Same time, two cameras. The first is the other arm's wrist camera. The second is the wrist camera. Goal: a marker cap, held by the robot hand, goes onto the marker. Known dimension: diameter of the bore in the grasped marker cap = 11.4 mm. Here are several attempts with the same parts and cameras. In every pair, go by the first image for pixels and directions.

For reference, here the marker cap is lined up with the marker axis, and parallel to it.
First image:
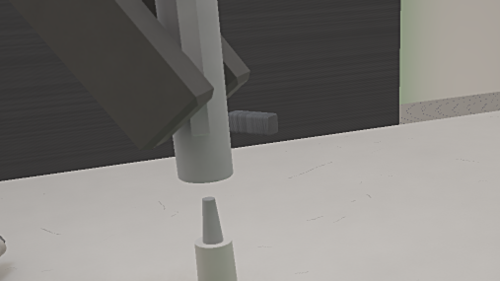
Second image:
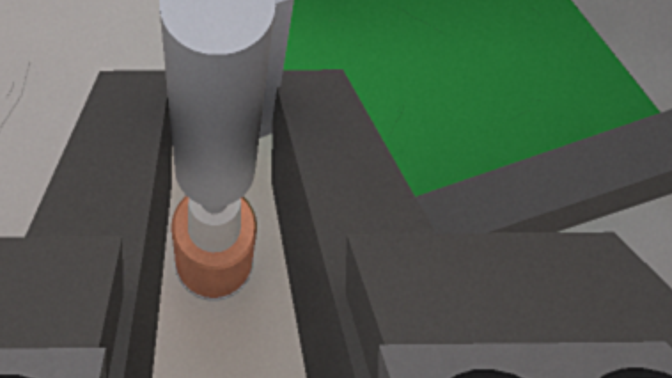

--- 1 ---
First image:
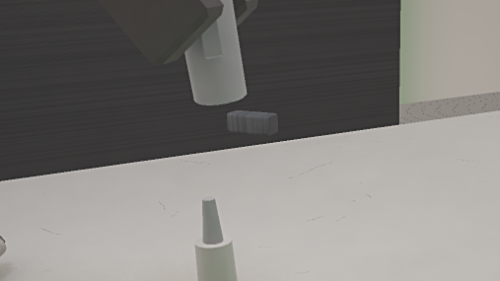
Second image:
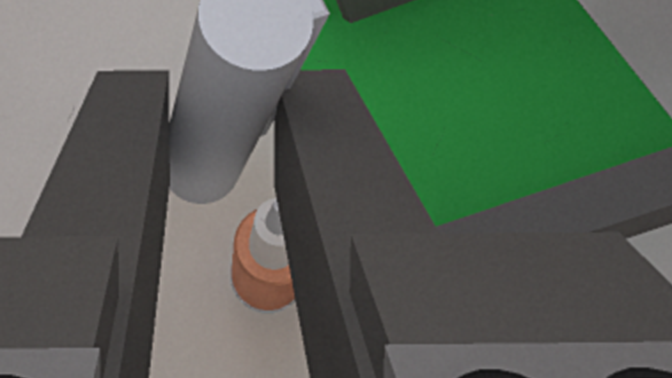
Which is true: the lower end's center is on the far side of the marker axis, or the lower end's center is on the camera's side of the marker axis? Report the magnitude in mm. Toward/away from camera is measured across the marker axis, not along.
13.7 mm to the far side
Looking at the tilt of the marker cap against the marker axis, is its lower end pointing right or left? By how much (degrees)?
5° right
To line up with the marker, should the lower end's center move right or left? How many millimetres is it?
5.6 mm left
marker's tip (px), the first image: (208, 198)
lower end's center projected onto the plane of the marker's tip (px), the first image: (228, 181)
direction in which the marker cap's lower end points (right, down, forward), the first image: [0.10, 0.85, 0.52]

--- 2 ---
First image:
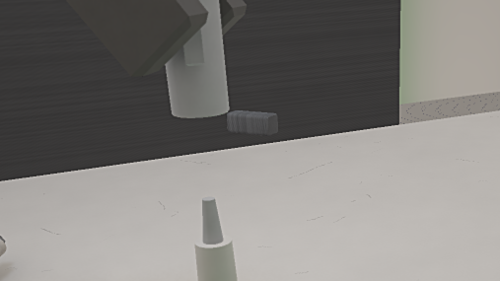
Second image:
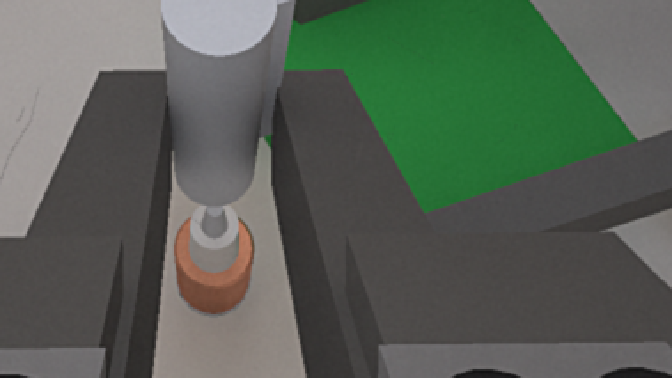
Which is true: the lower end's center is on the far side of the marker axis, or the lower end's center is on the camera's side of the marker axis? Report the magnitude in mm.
0.1 mm to the far side
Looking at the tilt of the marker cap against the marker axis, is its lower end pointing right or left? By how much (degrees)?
0°
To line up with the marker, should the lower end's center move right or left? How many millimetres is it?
0.4 mm left
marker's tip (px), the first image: (208, 198)
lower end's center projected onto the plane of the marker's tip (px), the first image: (210, 198)
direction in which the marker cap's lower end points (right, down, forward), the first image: [0.04, 0.90, 0.43]

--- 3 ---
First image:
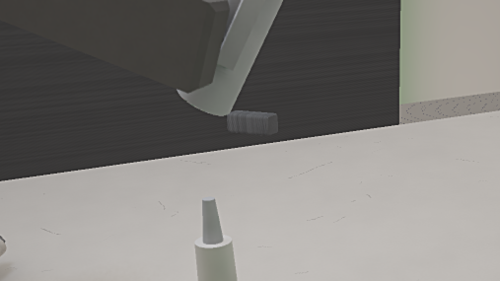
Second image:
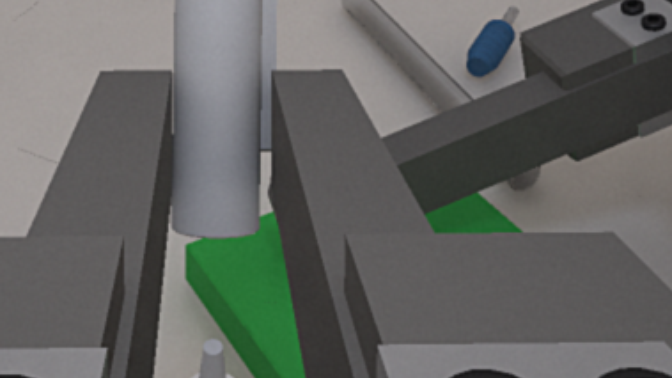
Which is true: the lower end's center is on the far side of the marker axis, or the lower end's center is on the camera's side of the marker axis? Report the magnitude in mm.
0.7 mm to the camera's side
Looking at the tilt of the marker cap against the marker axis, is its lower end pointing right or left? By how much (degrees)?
28° left
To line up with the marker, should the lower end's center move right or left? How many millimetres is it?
1.3 mm left
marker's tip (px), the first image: (208, 198)
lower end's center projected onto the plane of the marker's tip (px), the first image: (213, 199)
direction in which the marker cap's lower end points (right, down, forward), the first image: [-0.47, 0.74, 0.49]
